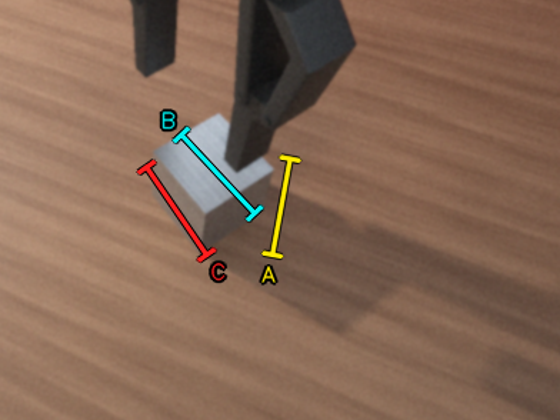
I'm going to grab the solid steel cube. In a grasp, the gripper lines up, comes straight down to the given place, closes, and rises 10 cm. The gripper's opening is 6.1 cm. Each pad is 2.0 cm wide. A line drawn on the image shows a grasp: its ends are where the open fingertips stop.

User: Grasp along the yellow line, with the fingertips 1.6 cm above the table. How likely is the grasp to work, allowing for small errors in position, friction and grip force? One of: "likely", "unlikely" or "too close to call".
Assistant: unlikely
